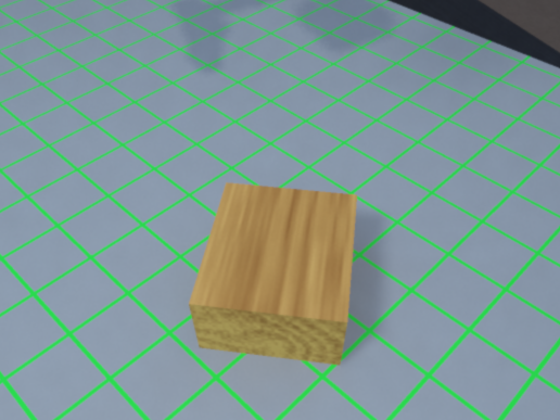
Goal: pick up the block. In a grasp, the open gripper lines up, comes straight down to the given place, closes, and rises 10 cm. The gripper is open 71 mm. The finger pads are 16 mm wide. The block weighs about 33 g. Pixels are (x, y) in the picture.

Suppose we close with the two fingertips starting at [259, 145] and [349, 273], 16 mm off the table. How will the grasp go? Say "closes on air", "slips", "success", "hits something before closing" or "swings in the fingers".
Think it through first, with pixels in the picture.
Way in: a finger hits the block at [328, 269].
Answer: hits something before closing
